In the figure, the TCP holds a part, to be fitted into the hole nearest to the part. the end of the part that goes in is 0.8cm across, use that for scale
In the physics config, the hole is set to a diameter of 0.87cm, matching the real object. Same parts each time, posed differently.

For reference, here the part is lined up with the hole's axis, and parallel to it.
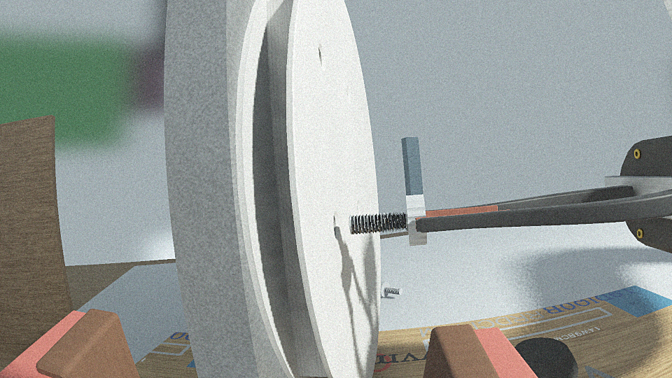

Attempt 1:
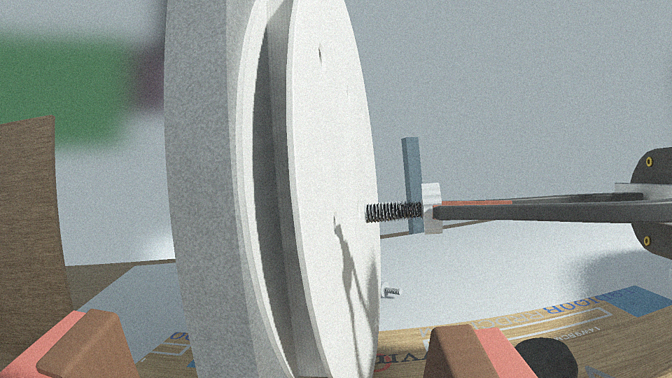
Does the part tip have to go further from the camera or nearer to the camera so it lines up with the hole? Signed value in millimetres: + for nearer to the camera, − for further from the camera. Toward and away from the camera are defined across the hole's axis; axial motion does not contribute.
-0.4
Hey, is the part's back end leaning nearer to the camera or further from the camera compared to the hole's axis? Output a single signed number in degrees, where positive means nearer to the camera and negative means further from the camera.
1.8
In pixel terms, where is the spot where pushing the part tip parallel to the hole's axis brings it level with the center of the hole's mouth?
(335, 215)

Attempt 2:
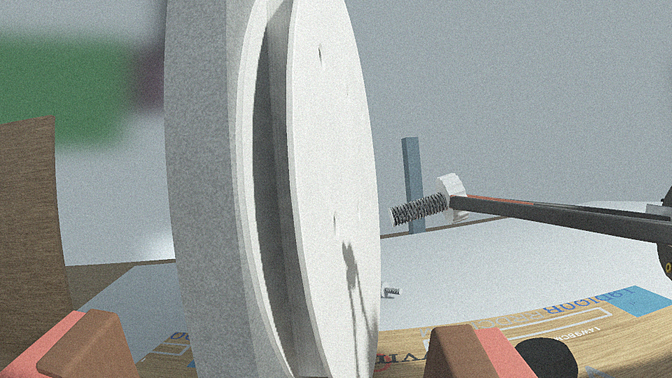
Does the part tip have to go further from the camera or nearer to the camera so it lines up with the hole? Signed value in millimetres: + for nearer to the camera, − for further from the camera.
0.4
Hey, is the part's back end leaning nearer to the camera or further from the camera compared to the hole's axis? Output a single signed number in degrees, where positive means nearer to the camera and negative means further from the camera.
-8.5
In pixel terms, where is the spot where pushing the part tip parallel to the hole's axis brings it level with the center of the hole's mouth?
(336, 221)

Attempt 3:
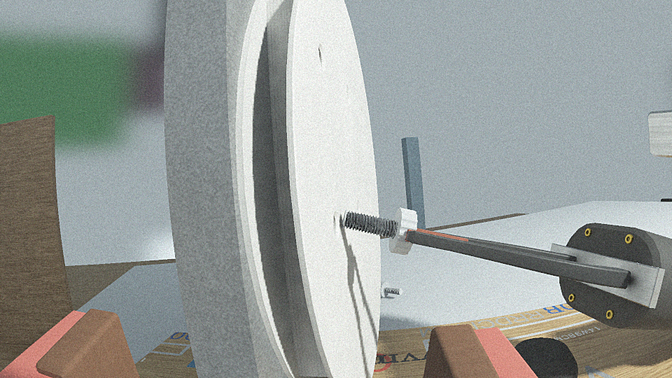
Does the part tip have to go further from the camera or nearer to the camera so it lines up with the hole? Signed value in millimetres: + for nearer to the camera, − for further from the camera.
8.3
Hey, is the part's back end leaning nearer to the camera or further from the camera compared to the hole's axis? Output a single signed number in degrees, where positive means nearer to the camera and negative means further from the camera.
-14.0
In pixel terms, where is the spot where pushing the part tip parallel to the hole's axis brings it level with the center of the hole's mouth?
(340, 218)

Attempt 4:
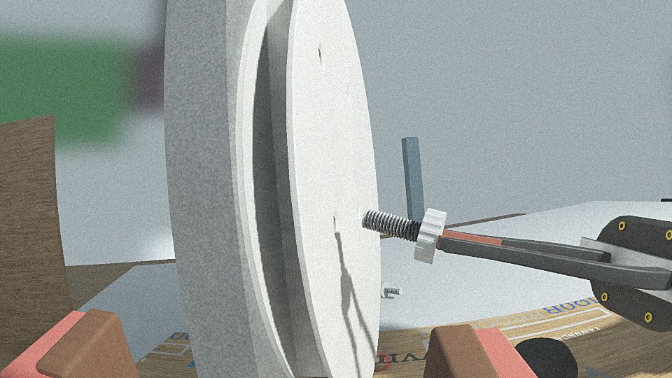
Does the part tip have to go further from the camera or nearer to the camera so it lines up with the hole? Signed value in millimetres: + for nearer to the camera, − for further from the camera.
-3.8
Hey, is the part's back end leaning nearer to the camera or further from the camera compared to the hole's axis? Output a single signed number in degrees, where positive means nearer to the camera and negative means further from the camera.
10.0
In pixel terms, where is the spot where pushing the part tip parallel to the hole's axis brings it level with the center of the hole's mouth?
(334, 219)

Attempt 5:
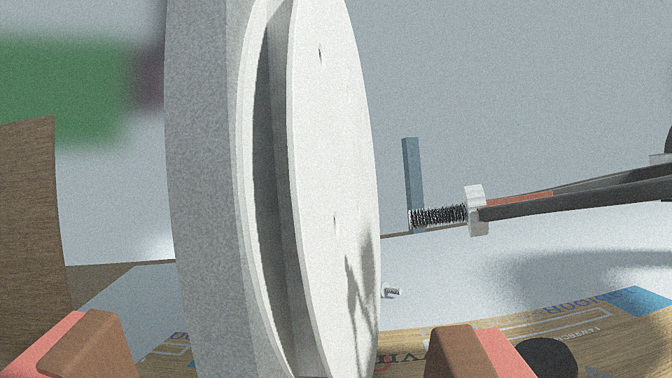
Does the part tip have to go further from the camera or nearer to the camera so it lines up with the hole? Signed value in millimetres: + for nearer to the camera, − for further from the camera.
-0.2
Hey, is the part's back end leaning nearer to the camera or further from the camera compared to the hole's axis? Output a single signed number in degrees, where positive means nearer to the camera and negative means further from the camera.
5.3
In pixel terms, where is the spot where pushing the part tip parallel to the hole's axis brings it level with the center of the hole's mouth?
(336, 225)
